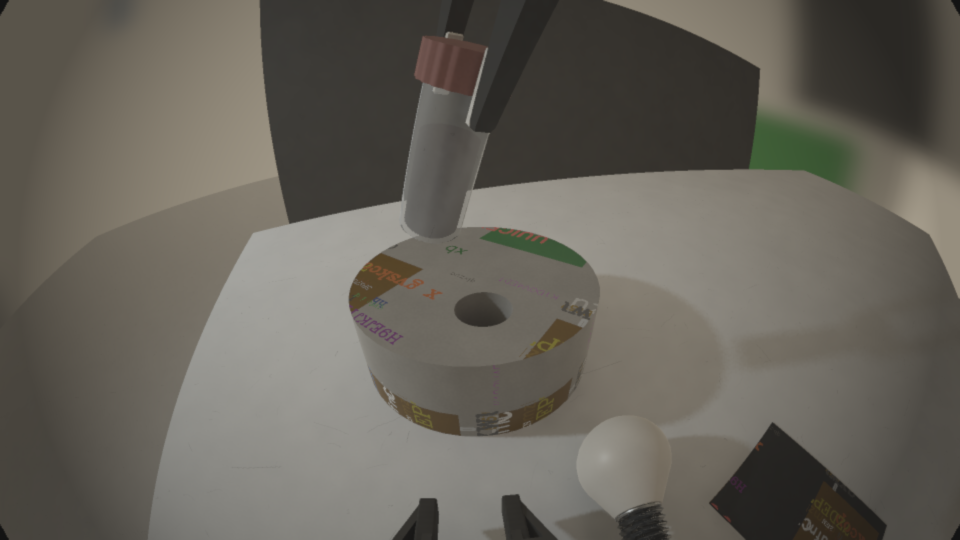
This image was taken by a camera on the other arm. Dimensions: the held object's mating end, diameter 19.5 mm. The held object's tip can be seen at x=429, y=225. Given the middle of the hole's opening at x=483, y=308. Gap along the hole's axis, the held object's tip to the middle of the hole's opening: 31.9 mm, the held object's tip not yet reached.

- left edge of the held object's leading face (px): x=402, y=221
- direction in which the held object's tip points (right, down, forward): [-0.25, 0.72, 0.65]
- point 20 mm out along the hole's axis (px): x=481, y=258
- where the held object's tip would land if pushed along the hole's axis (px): x=439, y=308
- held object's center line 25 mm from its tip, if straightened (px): x=423, y=145
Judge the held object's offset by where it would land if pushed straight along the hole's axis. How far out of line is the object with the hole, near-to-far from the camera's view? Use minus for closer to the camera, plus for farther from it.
+1.6 mm
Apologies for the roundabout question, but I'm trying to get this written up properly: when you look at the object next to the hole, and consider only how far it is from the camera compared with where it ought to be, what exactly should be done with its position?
Move it closer to the camera
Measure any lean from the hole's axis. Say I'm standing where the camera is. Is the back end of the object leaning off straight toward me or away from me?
Toward
